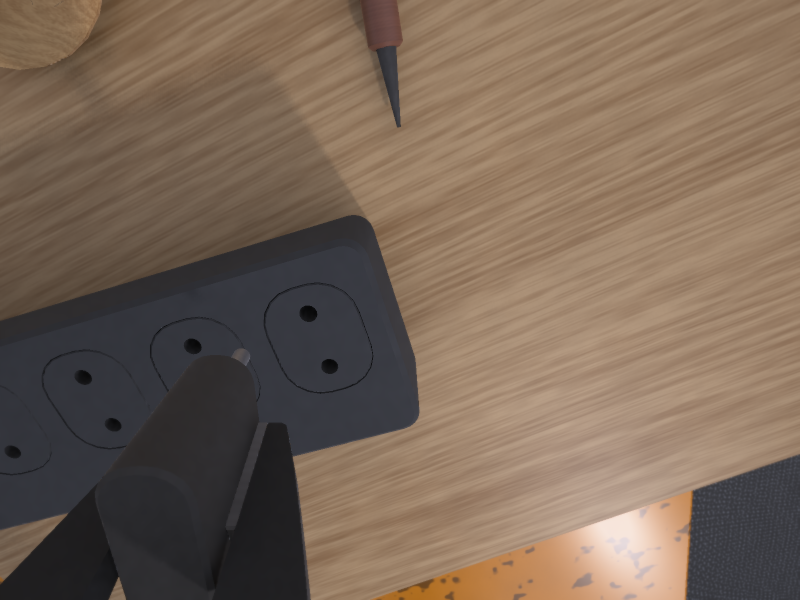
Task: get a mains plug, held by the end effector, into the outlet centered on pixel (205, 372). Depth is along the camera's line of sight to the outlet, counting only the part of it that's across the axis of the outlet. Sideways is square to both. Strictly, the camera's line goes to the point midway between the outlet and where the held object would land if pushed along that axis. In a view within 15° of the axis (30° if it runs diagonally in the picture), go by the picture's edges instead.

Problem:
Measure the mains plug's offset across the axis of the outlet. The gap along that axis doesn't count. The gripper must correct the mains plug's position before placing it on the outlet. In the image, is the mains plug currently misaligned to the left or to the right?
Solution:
To the right

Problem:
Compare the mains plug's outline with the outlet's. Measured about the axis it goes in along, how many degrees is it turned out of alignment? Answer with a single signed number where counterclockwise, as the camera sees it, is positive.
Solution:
-16.6 degrees

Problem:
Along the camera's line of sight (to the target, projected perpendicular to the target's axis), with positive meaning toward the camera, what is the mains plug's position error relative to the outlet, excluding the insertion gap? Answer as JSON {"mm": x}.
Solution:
{"mm": 17.8}
